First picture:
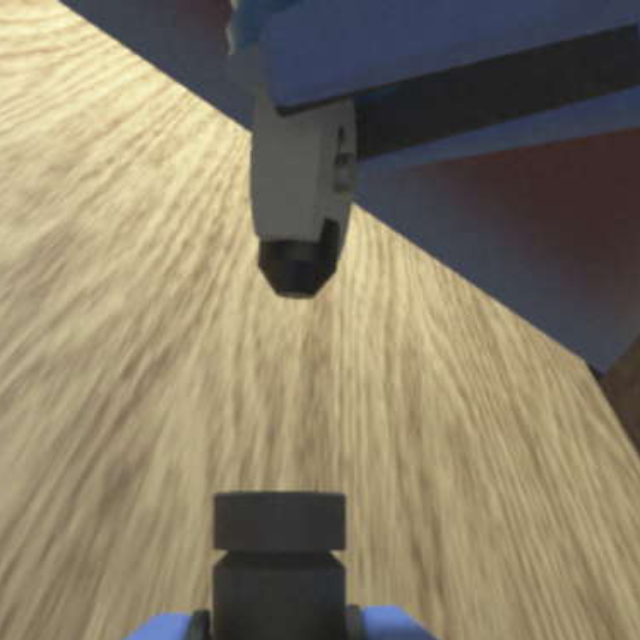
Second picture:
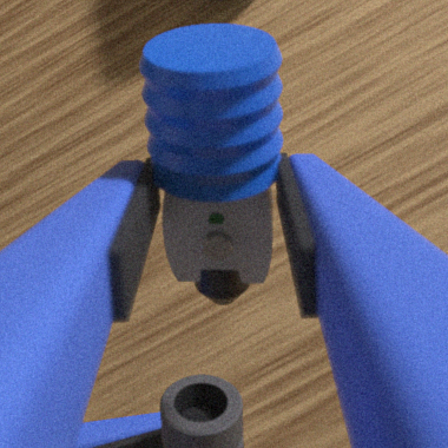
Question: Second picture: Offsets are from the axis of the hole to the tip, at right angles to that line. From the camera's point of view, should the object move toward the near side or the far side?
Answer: Toward the far side.
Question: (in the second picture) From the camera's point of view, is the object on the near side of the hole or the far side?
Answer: The near side.
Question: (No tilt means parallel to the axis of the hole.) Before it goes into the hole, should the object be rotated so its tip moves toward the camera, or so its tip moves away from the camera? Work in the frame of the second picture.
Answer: It should be rotated so its tip moves toward the camera.
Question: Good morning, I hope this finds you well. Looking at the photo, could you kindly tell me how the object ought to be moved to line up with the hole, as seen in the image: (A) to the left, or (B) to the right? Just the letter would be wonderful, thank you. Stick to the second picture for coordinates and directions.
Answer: A
